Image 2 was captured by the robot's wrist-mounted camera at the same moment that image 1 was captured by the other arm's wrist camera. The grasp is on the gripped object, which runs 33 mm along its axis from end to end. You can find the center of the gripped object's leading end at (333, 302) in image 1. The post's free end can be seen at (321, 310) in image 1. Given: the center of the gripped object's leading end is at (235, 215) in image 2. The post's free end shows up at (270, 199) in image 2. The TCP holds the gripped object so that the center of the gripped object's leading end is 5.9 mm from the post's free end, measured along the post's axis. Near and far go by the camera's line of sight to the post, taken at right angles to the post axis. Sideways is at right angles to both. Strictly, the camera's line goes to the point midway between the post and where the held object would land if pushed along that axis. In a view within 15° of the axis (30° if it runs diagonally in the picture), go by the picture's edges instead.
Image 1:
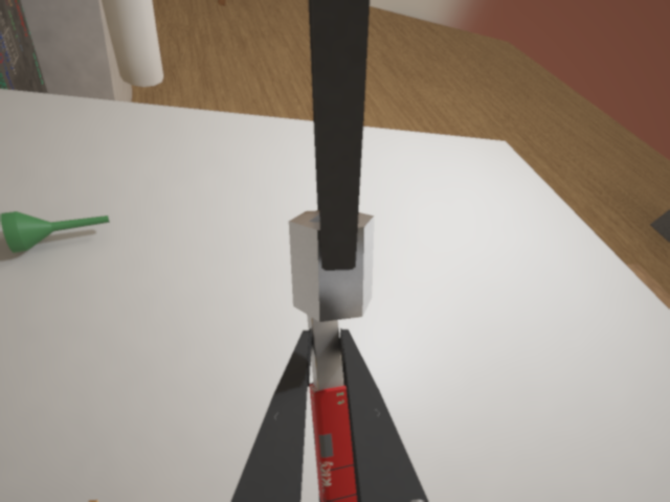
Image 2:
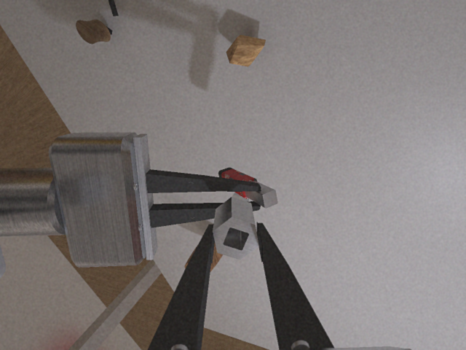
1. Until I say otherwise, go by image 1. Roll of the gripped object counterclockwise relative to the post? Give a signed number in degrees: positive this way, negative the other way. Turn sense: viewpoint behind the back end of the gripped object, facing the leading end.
-32.6
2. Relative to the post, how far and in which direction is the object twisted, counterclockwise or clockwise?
It's twisted 32.6° clockwise.
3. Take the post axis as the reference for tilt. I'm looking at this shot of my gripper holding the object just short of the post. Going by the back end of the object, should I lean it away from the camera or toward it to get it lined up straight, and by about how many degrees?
Away from the camera, 23.6°
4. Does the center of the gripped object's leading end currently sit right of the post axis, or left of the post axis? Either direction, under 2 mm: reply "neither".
right
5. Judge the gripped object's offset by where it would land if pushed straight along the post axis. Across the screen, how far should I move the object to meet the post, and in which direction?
5.3 mm to the left
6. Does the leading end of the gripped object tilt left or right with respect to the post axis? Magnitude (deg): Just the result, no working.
4.0° left
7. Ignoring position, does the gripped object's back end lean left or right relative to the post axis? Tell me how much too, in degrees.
4.0° right
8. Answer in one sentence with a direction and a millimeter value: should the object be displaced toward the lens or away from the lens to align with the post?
It should be displaced 34.4 mm away from the lens.
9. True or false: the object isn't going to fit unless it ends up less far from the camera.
False
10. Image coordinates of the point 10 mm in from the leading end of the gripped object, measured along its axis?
(333, 278)
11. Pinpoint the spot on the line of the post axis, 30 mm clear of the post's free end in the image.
(315, 248)
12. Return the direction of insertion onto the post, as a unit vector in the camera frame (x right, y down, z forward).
[0.10, 0.99, -0.07]
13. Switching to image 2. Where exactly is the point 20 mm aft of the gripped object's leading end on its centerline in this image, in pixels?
(235, 228)
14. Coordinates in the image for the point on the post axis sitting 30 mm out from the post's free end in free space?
(293, 211)
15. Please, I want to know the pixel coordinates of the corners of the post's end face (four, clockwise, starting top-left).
(262, 194), (275, 189), (278, 203), (265, 208)
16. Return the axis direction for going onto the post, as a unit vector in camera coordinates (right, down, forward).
[-0.40, -0.20, 0.89]
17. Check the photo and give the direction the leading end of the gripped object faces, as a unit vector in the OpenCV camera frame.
[-0.01, -0.30, 0.96]
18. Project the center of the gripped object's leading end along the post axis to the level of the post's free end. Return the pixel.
(232, 212)
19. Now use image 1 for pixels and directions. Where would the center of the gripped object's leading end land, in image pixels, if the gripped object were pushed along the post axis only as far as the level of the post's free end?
(334, 318)
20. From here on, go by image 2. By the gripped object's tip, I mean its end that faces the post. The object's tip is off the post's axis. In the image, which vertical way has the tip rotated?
Up
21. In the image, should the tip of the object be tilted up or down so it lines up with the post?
down
